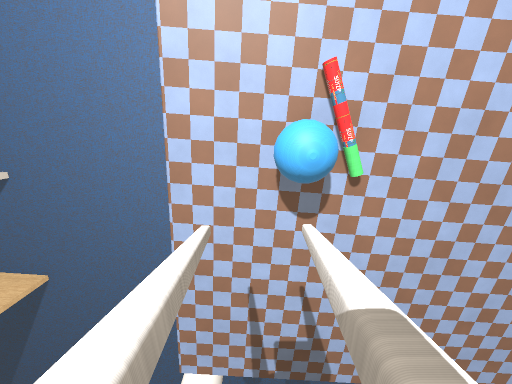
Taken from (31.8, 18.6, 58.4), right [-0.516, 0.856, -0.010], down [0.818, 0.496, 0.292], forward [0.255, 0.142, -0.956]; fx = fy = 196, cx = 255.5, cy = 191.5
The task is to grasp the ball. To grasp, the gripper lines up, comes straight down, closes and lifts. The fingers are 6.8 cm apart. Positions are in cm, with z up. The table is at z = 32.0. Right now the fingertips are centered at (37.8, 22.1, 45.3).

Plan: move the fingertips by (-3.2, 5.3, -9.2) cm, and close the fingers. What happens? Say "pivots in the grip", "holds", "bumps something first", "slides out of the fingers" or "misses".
misses
